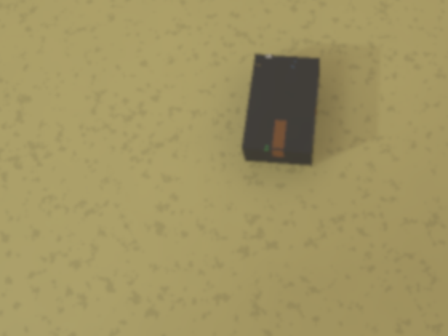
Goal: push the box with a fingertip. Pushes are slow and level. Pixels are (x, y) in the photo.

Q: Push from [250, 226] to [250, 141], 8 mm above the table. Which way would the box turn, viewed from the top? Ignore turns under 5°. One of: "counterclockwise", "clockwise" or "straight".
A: clockwise
